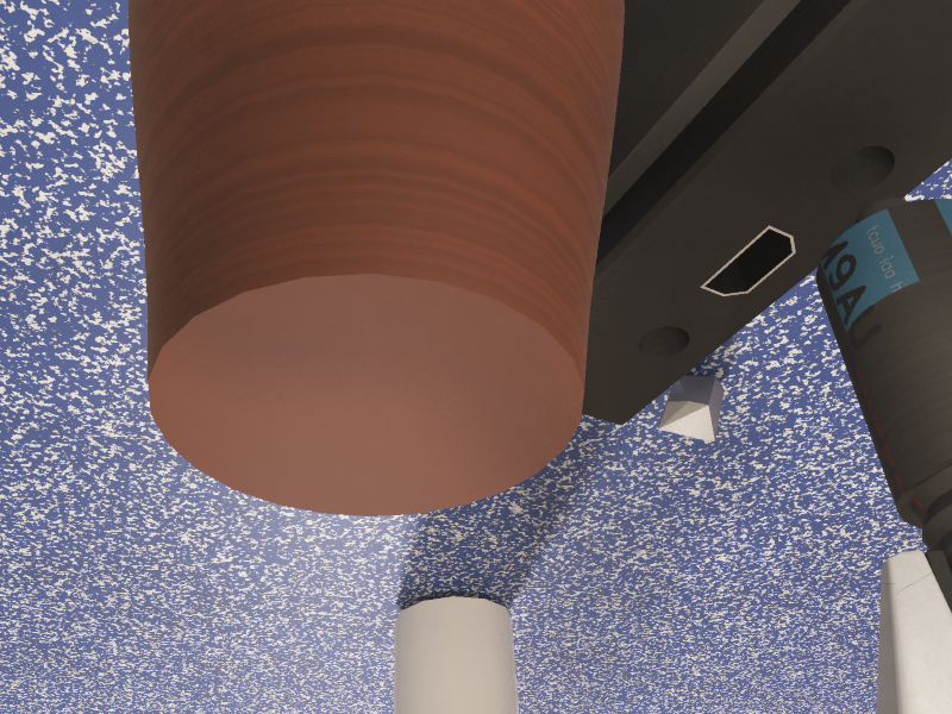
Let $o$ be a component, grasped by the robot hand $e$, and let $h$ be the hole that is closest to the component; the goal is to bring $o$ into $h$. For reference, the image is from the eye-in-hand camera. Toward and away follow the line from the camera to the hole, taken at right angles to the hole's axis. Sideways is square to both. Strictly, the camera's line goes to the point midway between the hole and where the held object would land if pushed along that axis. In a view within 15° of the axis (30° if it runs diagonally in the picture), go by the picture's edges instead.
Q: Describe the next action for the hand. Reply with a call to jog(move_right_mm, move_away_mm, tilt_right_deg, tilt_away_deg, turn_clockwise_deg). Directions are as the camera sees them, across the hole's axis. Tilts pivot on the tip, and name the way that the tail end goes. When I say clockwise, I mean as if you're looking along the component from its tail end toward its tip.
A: jog(0.0, 0.0, 0, 0, 0)
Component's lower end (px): (883, 218)
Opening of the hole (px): (861, 170)
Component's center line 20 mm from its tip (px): (919, 300)
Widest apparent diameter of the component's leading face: 60 px
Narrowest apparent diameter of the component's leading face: 35 px
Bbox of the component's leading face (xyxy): [854, 197, 912, 237]
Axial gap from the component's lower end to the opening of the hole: 13.1 mm
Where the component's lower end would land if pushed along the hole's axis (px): (861, 170)
